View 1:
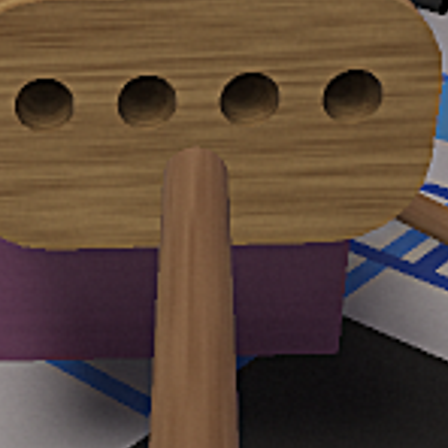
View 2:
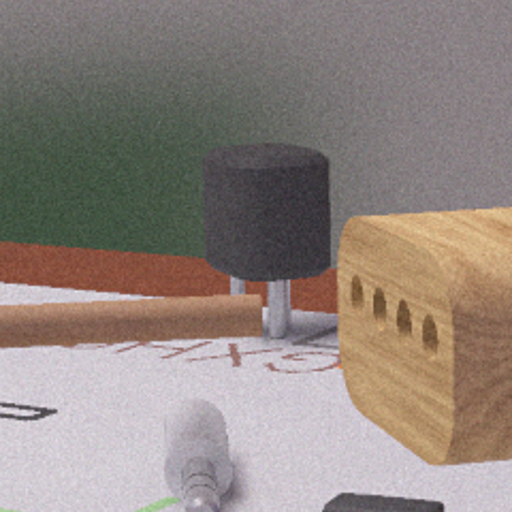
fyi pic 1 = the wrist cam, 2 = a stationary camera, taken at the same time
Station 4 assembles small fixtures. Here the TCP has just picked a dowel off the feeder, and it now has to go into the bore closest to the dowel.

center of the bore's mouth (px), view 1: x=147, y=102
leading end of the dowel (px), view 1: x=195, y=176
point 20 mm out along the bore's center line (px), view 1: x=167, y=195
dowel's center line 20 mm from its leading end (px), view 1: x=194, y=295
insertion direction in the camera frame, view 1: [0.00, -0.49, 0.87]
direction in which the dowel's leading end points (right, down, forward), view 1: [0.13, -0.49, 0.86]
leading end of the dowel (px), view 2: x=260, y=315
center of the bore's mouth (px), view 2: x=379, y=308
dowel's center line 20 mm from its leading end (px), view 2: x=113, y=321
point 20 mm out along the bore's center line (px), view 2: x=240, y=318
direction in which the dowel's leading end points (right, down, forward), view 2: [1.00, -0.04, 0.08]
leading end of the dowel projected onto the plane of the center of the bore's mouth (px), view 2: x=385, y=306
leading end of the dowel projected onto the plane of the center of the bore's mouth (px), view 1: x=174, y=95
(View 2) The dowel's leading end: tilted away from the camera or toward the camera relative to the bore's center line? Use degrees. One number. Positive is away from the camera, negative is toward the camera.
-7.1
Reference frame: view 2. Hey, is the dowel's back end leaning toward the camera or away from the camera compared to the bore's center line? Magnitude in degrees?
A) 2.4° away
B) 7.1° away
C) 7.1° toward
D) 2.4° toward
B
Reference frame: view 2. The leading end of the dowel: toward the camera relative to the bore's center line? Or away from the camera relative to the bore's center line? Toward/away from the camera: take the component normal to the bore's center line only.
toward
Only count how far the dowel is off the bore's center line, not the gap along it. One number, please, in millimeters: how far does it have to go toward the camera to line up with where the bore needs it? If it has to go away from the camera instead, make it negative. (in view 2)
-2.8 mm
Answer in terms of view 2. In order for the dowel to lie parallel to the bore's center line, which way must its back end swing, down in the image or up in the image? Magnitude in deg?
1.5° down
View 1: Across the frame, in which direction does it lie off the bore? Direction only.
right
